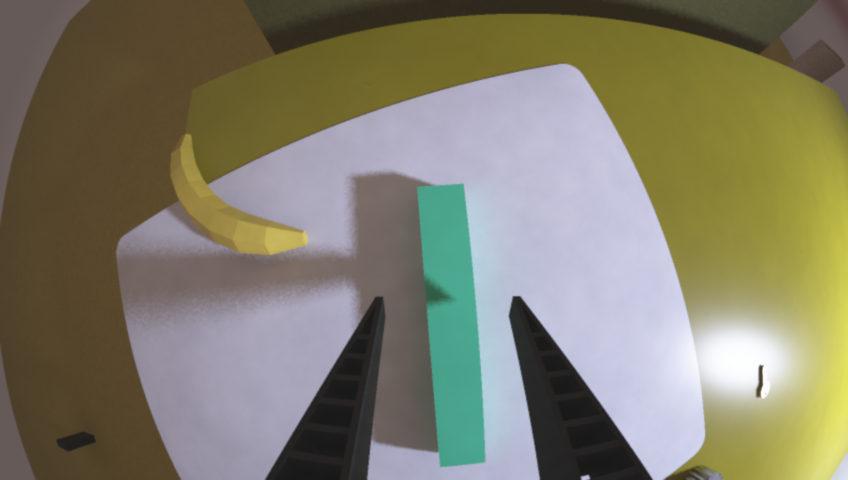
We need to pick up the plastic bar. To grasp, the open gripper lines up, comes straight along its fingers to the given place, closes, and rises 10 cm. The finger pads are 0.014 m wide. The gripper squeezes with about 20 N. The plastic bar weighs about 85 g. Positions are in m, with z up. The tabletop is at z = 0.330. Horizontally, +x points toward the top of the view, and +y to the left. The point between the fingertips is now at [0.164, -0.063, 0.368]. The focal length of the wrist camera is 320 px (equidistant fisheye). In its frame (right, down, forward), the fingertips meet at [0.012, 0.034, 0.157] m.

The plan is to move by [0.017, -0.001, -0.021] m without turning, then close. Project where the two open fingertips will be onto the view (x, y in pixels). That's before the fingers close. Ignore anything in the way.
[392, 275] and [503, 275]

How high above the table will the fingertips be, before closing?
0.017 m

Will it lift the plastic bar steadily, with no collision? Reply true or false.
true

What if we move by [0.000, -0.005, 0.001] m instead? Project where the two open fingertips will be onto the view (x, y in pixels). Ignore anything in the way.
[395, 307] and [521, 305]

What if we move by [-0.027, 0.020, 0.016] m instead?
[337, 363] and [476, 366]

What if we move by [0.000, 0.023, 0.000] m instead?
[340, 305] and [466, 307]

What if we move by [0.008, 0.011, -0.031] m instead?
[374, 290] and [480, 291]

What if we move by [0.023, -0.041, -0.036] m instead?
[458, 267] and [555, 266]

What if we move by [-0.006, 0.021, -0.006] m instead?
[346, 317] and [468, 319]
